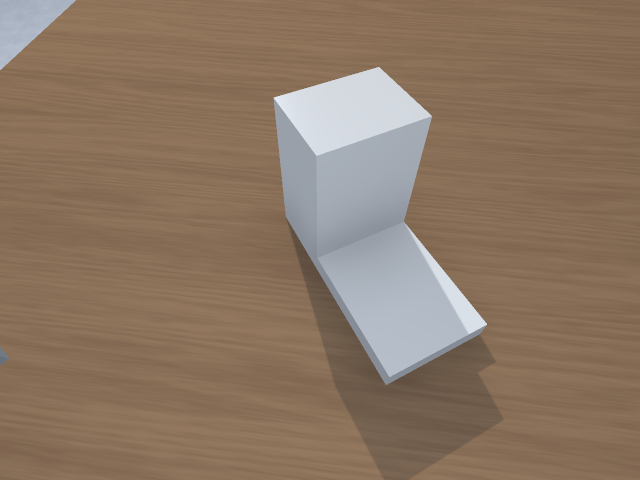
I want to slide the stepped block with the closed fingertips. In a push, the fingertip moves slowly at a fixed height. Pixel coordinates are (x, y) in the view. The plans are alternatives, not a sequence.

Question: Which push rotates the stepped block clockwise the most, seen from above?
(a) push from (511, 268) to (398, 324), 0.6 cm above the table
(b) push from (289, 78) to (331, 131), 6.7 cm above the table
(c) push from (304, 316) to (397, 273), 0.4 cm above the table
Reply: (a)

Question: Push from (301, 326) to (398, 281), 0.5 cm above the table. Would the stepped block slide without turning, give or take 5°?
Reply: No

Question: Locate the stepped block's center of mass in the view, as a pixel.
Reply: (355, 197)
